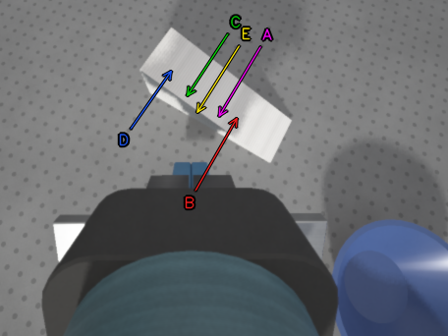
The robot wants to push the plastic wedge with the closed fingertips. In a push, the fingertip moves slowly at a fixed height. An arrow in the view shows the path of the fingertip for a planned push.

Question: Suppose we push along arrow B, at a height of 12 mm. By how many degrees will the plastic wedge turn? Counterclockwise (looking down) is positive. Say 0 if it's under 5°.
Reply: 20

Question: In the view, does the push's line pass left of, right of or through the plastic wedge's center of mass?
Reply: Right of it

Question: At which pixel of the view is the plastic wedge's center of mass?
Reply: [203, 91]

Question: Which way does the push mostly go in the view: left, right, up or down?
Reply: up

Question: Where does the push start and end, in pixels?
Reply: From [195, 190] to [236, 118]
